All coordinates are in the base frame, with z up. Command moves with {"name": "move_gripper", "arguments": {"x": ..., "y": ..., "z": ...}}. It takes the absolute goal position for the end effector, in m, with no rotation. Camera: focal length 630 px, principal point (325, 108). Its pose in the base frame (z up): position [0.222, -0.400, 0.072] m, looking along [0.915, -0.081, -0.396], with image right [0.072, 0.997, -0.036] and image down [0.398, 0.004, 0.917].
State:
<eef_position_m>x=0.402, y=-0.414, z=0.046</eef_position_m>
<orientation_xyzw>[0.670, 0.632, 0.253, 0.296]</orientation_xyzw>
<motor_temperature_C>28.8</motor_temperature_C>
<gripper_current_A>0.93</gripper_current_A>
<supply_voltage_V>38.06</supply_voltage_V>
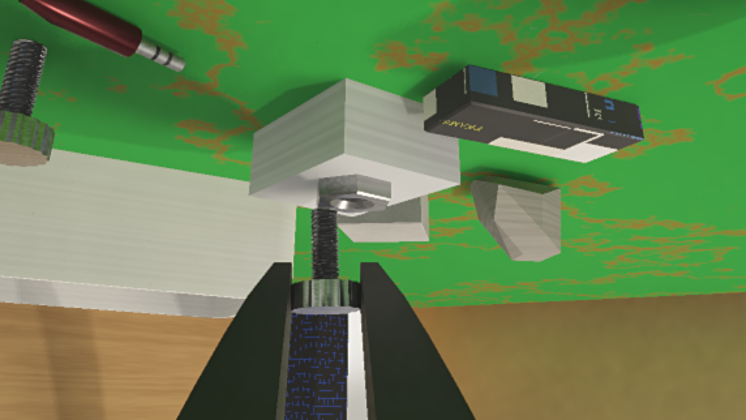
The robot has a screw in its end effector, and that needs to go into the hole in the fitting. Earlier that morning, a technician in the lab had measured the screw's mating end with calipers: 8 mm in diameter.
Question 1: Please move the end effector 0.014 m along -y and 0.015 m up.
{"name": "move_gripper", "arguments": {"x": 0.402, "y": -0.428, "z": 0.061}}
